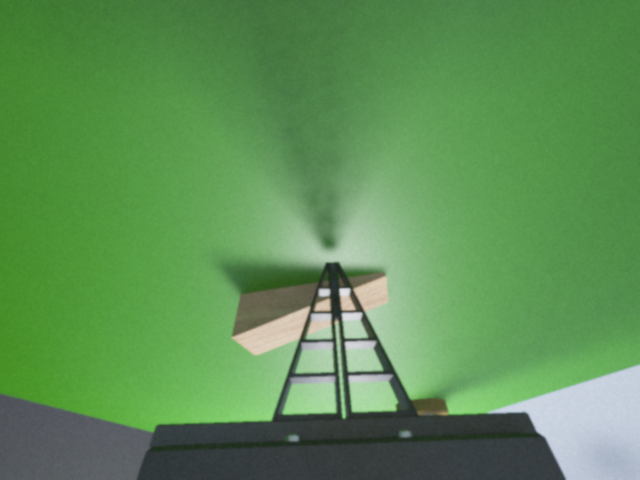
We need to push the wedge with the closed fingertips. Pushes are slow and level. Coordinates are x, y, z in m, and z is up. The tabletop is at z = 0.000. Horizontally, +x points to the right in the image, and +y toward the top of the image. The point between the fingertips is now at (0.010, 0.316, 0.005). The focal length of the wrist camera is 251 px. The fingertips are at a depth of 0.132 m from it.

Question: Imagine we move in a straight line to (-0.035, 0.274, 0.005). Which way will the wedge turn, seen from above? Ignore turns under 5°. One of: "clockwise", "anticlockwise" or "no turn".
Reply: anticlockwise
